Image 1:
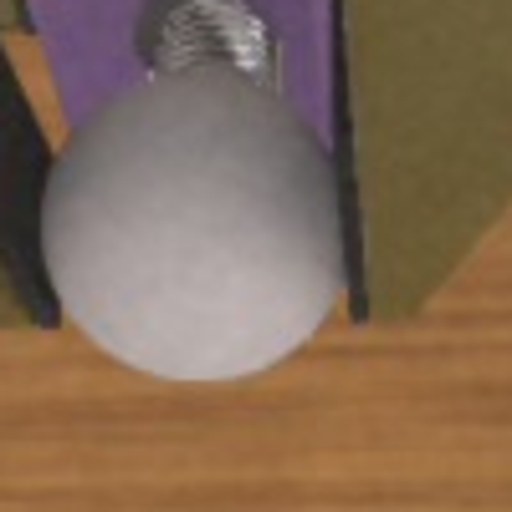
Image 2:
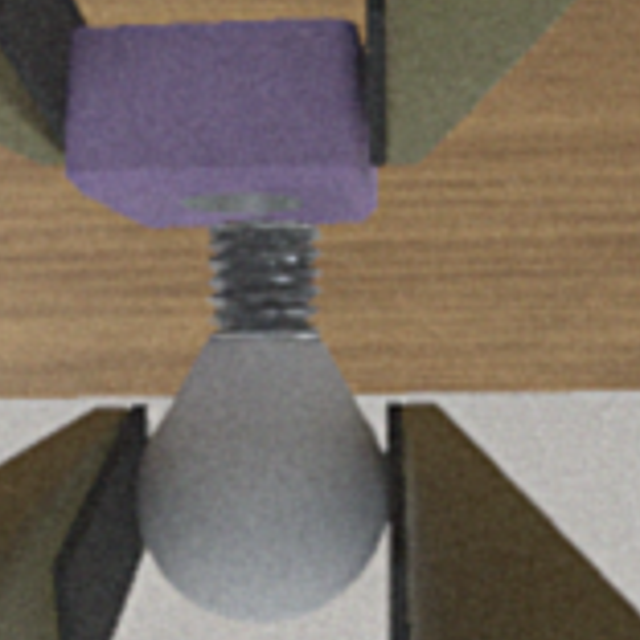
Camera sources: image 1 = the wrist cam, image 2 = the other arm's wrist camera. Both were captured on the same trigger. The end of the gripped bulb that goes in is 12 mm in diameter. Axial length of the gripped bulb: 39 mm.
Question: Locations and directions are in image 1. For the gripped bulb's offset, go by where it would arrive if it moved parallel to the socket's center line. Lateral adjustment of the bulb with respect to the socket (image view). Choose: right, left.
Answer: Left

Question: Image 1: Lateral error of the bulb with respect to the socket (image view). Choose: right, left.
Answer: Right
